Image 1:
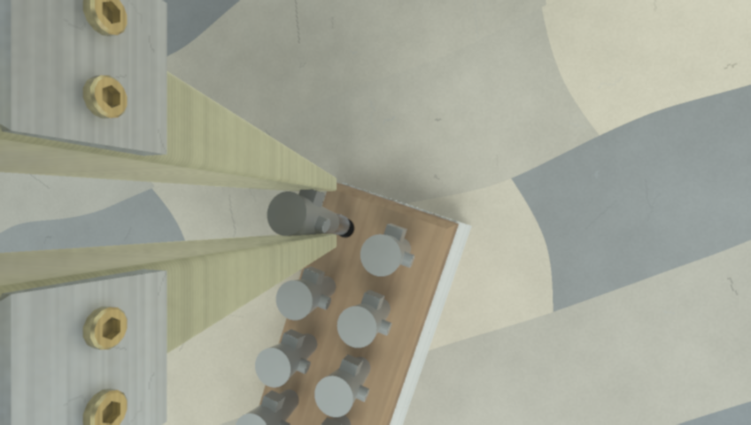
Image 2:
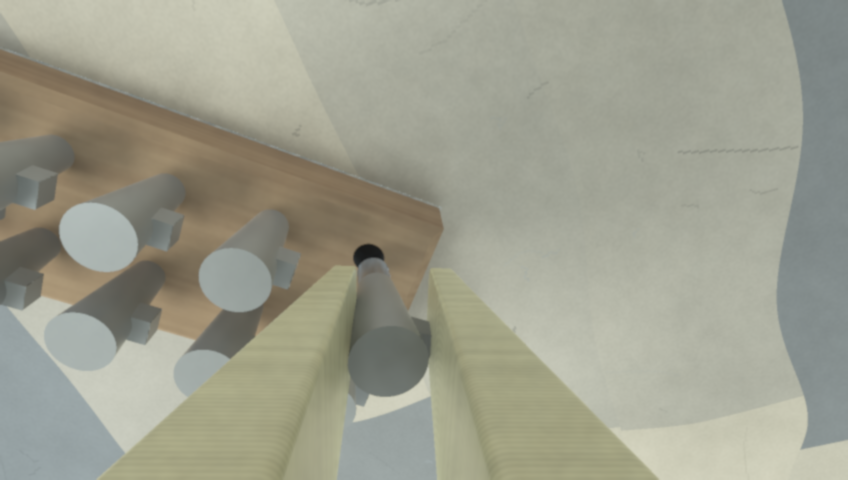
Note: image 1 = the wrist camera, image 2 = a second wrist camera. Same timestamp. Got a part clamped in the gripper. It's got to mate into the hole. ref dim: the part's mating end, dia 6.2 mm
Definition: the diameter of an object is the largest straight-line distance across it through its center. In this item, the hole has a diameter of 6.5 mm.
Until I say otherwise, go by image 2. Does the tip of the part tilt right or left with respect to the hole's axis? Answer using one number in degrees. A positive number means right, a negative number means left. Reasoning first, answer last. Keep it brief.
Tip at (372, 272)
30 mm back along its center line: (386, 351)
If it were straight, that would be at (362, 364)
The difference has a component of 22.0 px right
At about 7.05 px/mm, that's 22.0 / 7.05 = 3.1 mm
Its rear end leans asin(3.1 / 30) = 6° that way, so its tip points left
So: -6

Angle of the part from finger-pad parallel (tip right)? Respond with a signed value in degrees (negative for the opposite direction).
-6

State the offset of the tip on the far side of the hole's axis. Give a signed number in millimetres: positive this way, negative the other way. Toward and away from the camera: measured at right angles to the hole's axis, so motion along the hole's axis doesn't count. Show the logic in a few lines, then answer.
Image 2: tip at (372, 272), hole at (368, 258)
Image 1: tip at (340, 225), hole at (345, 228)
Let g be the gap along the axis, d the offset away from image 2's camera, and s the offset to the right in image 2
s ≈ 1.2 mm
In image 2 it looks 2.7 mm out along the axis: 0.41 g + 0.91 d - 0.01 s = 2.7
In image 1 it looks 1.4 mm out along the axis: 0.33 g - 0.92 d - 0.19 s = 1.4
Solving: g = 5.9 mm, d = 0.3 mm
So: 0.3

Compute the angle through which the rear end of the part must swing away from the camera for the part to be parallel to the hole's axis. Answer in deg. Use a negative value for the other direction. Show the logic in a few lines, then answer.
If it were straight, the part would be seen about 26° from end-on
It's seen about 22° from end-on
Its rear end leans 26 - 22 = 4° closer to the camera, so its tip points farther from the camera
So: 4

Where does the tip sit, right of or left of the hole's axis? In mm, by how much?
Right, 1.2 mm
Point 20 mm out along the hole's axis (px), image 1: (321, 230)
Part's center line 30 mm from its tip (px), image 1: (292, 214)
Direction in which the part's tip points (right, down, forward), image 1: [0.33, 0.11, 0.94]
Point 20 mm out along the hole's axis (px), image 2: (362, 306)
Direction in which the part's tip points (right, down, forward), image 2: [-0.16, -0.31, 0.94]
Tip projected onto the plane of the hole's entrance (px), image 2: (374, 260)
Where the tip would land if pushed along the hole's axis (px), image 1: (346, 224)
